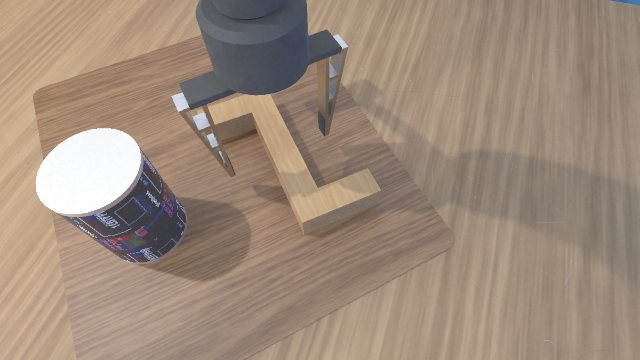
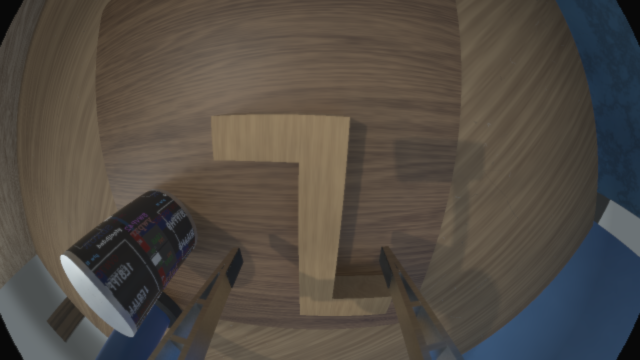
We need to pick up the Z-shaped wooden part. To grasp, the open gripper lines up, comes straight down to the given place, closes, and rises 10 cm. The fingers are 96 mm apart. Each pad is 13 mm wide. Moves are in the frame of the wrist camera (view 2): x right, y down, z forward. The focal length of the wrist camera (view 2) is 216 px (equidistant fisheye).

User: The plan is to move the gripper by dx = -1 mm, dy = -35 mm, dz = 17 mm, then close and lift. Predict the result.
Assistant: It's held firmly, and lifts cleanly.
